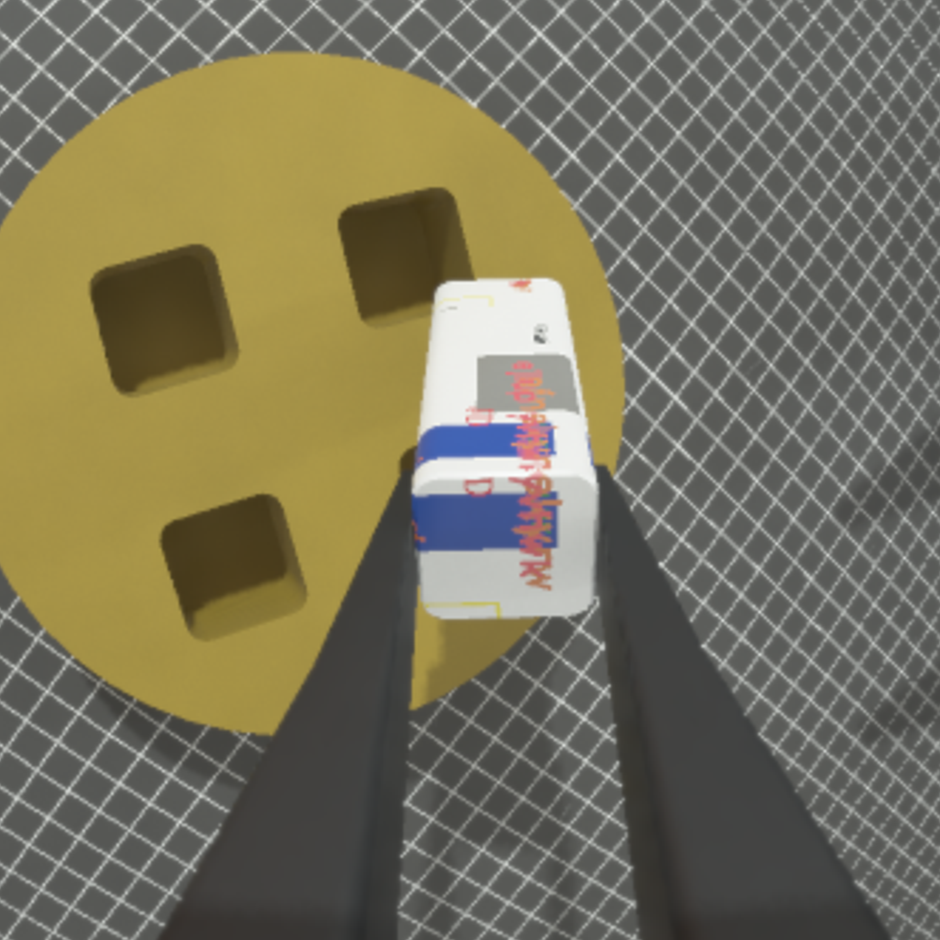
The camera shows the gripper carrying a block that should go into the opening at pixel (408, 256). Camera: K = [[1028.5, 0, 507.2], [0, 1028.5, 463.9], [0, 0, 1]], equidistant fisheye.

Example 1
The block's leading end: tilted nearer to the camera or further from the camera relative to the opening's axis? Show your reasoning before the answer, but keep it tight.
Leading end at x=500, y=337
50 mm back along its center line: x=504, y=486
If it were straight, that would be at x=632, y=336
The difference has a component of 124.1 px nearer to the camera
At about 6.59 px/mm, that's 124.1 / 6.59 = 18.8 mm
Its tail end leans asin(18.8 / 50) = 22° that way, so its leading end points further from the camera
So: Further

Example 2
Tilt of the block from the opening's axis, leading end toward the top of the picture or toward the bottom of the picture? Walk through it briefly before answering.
Leading end at x=500, y=337
50 mm back along its center line: x=504, y=486
If it were straight, that would be at x=632, y=336
The difference has a component of 132.1 px toward the bottom of the picture
At about 7.17 px/mm, that's 132.1 / 7.17 = 18.4 mm
Its tail end leans asin(18.4 / 50) = 22° that way, so its leading end points toward the top of the picture
So: Up

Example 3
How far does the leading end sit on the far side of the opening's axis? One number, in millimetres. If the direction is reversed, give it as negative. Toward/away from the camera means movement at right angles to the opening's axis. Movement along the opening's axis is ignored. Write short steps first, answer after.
Leading end at x=500, y=337, opening at x=408, y=256
Gap along the axis ≈ 11.8 mm
Pushed straight in, it lands at x=478, y=338
Its miss has a component of 58.1 px further from the camera
Scale that way ≈ 4.99 px/mm
Offset = 58.1 / 4.99 = 11.6 mm
So: 11.6

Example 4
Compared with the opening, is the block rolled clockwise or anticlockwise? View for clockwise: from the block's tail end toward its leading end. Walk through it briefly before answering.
Across its leading end, its midline runs from x=439, y=339 to x=561, y=336
Matched to the opening, that would run from x=440, y=347 to x=560, y=328
So it's rolled about 8° clockwise
So: Clockwise

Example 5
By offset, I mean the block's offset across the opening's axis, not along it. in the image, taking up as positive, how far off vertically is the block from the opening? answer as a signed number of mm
-17.3 mm

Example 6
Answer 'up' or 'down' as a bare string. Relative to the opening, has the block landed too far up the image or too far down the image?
down
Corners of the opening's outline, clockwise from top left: x=333, y=209, x=451, y=183, x=480, y=302, x=363, y=333
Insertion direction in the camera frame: [-0.37, -0.11, 0.92]
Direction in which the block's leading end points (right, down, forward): [-0.02, -0.52, 0.85]
